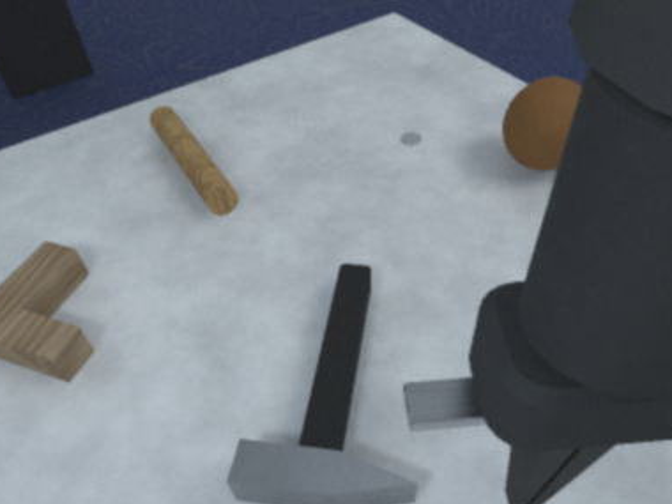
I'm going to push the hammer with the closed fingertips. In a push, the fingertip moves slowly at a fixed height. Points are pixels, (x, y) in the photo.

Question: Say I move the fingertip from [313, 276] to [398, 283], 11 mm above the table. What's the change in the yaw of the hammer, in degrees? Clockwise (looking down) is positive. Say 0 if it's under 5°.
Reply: 19
